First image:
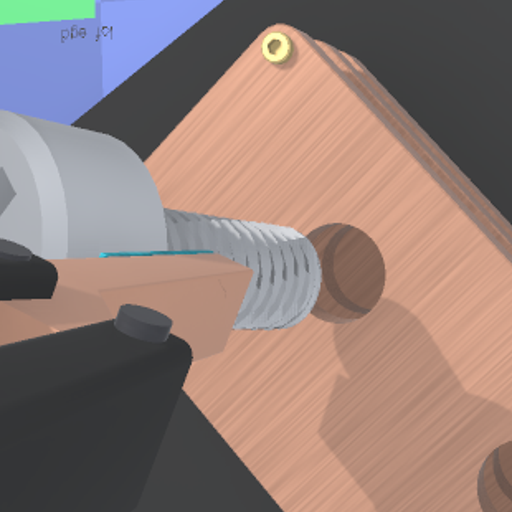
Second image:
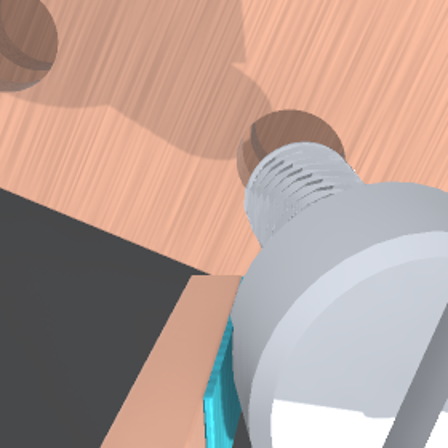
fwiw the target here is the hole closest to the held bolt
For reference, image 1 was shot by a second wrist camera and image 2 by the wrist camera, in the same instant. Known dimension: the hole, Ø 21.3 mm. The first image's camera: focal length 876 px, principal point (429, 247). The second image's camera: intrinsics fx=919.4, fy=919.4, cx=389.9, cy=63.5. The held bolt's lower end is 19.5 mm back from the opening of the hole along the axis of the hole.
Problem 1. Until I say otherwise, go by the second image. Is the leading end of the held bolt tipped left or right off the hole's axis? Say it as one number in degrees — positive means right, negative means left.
-17
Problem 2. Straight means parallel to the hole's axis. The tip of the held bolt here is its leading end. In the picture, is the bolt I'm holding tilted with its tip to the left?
Yes
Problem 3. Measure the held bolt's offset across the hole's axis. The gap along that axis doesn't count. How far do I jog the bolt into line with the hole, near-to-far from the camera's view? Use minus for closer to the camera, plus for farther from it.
+2.0 mm
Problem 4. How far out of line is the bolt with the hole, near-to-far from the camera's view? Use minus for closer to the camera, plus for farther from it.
-2.0 mm
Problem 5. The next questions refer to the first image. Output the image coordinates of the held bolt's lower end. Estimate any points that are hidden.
(282, 278)
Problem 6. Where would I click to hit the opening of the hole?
(337, 273)
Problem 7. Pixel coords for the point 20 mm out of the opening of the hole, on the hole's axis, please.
(300, 281)
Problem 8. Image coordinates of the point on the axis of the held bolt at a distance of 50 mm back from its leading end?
(52, 259)
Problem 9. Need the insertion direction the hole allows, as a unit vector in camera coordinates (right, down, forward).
[0.25, -0.05, 0.97]
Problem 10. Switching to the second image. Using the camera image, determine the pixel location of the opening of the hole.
(291, 162)
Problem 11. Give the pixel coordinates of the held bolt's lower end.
(300, 193)
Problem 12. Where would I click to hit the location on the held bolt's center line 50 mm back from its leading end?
(386, 338)
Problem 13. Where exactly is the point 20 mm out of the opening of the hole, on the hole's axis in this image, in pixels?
(279, 200)
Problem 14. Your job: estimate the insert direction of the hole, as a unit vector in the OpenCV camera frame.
[0.00, -0.23, 0.97]
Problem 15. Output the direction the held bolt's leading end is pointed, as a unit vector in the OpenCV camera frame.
[-0.30, -0.23, 0.93]
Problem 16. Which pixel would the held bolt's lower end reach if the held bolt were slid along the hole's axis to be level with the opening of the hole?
(309, 157)
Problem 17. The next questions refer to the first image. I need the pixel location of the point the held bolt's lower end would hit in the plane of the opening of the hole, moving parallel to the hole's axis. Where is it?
(320, 271)
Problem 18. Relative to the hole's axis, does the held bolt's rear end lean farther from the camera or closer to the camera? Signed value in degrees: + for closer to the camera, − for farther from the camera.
-15
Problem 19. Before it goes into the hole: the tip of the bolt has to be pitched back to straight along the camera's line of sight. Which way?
Away from the lens
